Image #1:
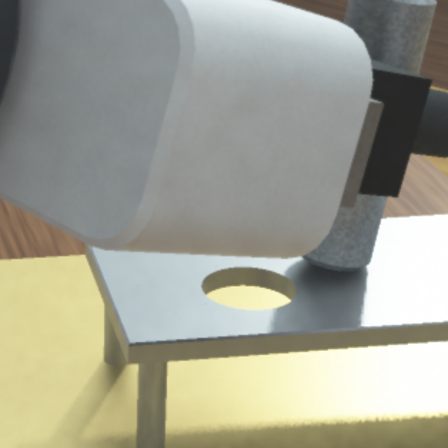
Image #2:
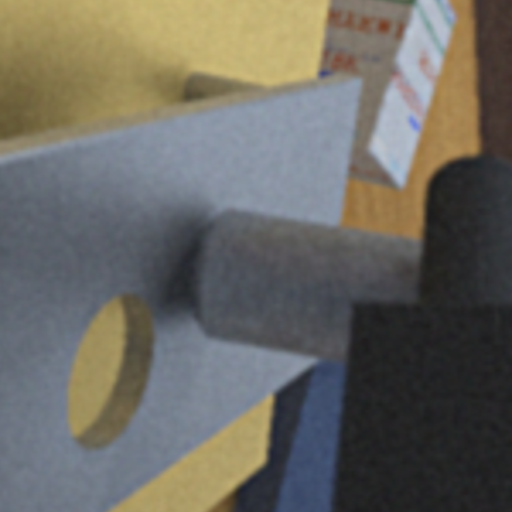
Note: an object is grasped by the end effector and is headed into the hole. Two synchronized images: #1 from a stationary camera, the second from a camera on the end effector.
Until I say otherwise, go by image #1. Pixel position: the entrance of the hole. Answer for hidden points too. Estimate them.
[248, 287]

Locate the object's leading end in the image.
[329, 257]

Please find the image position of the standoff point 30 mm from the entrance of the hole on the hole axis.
[256, 128]

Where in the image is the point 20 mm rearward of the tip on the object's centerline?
[354, 155]

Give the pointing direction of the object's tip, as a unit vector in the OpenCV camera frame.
[-0.18, 0.95, 0.27]

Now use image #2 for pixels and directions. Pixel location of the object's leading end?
[208, 271]

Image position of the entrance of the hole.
[113, 372]

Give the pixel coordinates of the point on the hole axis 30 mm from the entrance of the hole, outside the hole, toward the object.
[385, 457]

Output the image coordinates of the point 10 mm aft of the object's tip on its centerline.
[294, 286]

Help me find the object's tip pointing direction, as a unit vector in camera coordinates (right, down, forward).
[-0.99, -0.16, 0.04]

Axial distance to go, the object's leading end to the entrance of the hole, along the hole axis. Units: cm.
0.12 cm

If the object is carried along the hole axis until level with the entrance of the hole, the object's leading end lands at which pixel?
[199, 268]

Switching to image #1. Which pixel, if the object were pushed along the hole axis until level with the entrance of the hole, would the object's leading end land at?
[329, 263]

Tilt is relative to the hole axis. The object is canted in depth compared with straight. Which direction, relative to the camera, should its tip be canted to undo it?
Away from the camera

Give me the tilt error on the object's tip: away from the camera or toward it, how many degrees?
Toward the camera, 5°

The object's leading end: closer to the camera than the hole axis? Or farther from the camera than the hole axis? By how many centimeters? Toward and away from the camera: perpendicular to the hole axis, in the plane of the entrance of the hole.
1.22 cm farther

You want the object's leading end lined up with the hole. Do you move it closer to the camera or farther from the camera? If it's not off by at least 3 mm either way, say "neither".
Closer

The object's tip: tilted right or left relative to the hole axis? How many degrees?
9° left
